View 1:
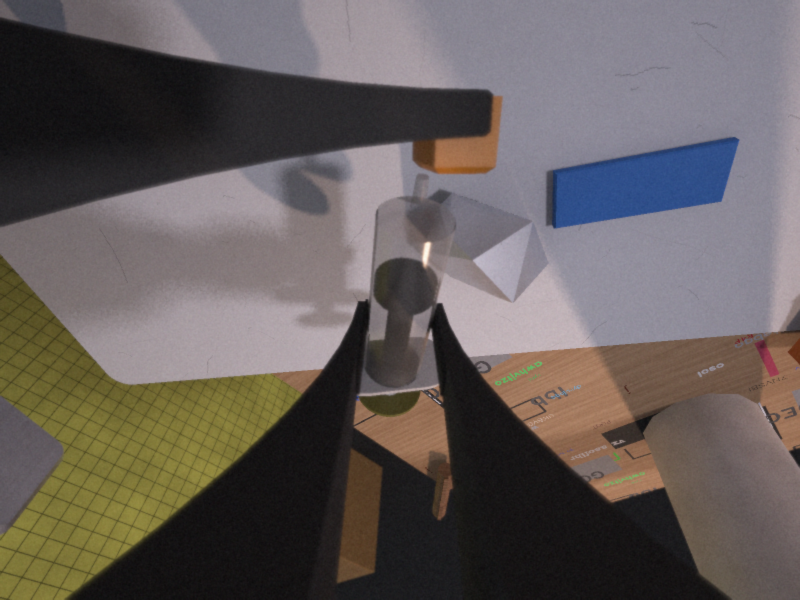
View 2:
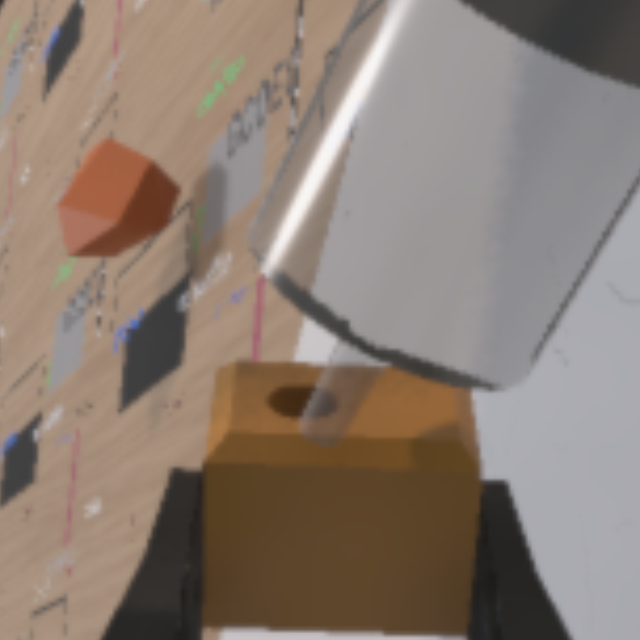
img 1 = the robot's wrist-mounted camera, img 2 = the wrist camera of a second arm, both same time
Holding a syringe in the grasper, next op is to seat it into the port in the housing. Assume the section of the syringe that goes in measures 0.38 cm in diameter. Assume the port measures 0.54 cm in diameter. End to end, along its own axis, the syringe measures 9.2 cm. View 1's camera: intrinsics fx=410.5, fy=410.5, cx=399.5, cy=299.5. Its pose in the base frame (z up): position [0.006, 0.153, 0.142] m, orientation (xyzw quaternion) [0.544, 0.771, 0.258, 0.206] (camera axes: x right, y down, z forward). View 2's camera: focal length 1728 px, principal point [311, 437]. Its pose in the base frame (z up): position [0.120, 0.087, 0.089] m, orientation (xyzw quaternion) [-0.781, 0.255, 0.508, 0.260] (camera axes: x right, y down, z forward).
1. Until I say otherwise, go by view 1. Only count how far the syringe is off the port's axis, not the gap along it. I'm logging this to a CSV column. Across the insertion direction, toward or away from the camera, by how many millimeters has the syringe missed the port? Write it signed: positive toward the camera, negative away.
1.0
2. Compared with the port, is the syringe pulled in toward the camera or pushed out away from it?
Pulled in
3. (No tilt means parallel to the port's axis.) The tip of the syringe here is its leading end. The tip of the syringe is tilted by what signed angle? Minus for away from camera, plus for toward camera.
+21°
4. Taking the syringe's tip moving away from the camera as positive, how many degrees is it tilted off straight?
-21°
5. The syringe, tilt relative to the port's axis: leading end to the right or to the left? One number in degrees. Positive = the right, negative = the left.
+7
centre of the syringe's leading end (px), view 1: [422, 176]
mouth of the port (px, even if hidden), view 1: [452, 171]
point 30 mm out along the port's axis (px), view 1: [445, 288]
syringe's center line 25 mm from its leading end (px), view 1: [409, 257]
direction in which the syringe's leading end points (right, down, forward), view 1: [0.11, -0.70, -0.70]
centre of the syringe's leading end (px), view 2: [318, 433]
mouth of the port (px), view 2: [302, 401]
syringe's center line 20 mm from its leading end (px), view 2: [448, 190]
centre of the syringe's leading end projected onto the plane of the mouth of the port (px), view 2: [318, 448]
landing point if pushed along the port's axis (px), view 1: [423, 171]
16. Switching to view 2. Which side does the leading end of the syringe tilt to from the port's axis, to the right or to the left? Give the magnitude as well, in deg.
left, 23°
